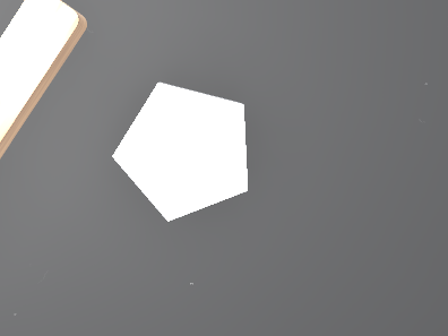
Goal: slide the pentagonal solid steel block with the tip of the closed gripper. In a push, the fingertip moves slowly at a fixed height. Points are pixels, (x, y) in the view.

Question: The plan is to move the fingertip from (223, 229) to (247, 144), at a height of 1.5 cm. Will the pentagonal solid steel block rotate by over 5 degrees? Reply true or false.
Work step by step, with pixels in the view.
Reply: In the view, it goes mostly up.
The center of mass is at (186, 149).
The push's line passes right of the center of mass.
Pushing up, right of the center of mass, turns it counterclockwise.
Answer: true
